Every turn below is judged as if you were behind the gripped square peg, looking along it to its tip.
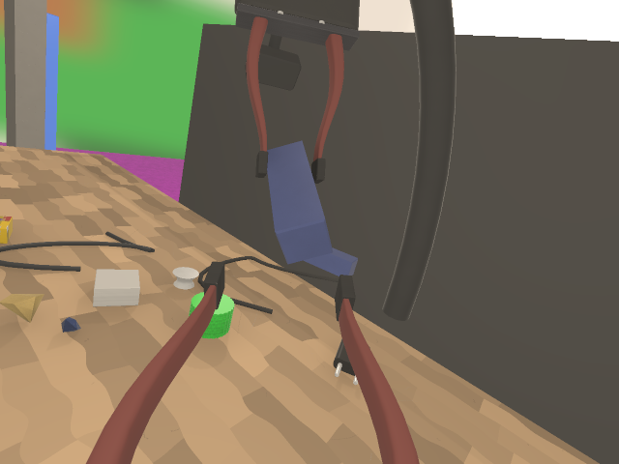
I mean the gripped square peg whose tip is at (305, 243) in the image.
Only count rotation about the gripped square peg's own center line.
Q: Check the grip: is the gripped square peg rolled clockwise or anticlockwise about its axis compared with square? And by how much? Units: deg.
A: 25 deg clockwise
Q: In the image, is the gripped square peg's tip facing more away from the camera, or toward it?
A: toward
